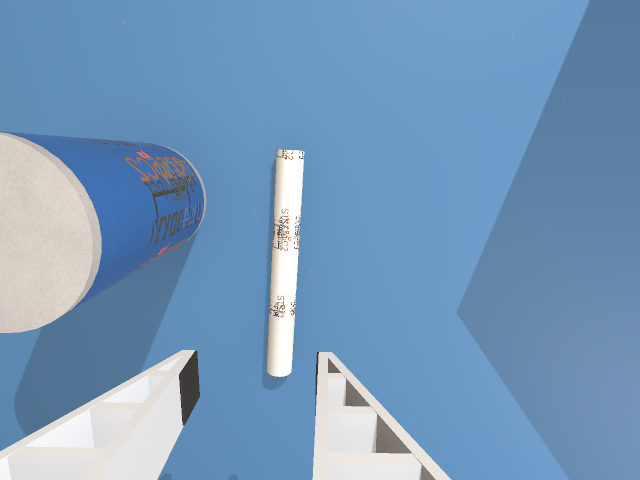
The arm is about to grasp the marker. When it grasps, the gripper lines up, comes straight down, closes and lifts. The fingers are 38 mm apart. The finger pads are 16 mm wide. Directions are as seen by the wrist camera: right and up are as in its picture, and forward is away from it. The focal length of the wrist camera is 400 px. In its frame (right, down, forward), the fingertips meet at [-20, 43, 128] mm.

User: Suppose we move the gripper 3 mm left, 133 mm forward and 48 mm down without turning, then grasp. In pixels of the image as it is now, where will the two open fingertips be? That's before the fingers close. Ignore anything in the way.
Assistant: [255, 378] and [314, 379]

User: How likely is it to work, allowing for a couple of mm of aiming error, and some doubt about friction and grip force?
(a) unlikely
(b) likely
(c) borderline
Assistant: c
